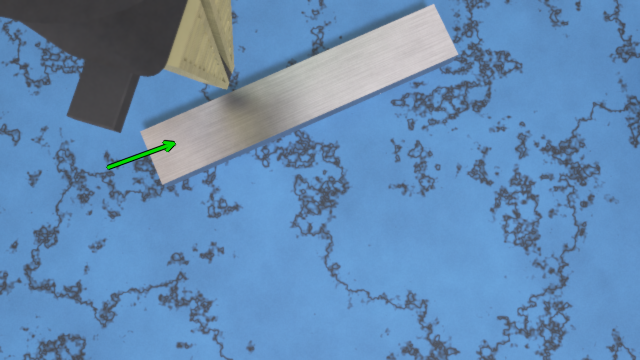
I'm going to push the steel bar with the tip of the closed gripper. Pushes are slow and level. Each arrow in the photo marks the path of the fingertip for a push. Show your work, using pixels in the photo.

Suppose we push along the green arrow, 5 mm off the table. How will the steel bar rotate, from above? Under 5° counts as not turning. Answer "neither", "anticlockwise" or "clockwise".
Center of mass: (300, 95)
Path: (108, 167) to (173, 143)
The line of the push goes through the center of mass.
That leaves almost no lever to turn it.
Answer: neither
